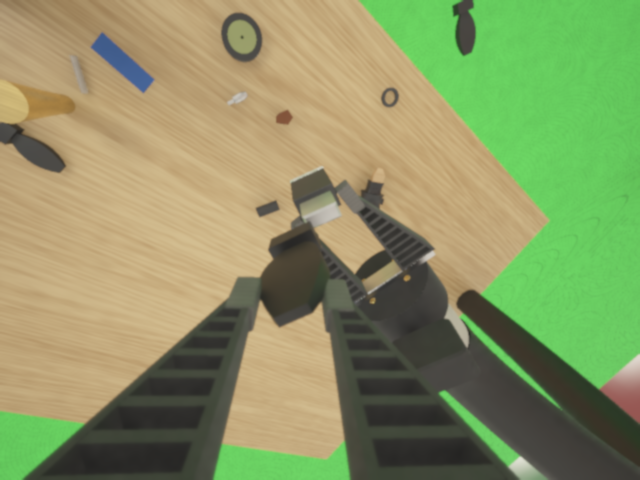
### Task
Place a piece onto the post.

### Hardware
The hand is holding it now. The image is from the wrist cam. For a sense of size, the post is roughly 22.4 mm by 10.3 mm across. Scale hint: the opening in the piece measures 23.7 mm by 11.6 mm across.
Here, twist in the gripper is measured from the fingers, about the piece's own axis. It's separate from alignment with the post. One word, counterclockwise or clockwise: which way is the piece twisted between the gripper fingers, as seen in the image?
counterclockwise
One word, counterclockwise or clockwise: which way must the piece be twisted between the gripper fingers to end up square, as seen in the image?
clockwise
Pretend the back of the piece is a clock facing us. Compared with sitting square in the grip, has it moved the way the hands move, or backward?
It has moved backward, 29°.
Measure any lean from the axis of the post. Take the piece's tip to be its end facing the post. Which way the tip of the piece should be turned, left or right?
It should be turned to the left.
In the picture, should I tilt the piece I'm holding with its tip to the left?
Yes
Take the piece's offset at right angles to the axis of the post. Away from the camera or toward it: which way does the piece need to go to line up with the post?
toward
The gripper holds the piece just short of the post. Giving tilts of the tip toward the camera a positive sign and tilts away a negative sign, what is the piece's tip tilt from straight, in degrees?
-8°
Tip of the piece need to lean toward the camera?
Yes
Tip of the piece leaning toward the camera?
No
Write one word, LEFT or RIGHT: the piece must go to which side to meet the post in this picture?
RIGHT
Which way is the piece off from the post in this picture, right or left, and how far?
Left, 19.0 mm
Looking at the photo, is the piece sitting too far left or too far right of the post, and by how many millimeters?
Too far left, 19.0 mm
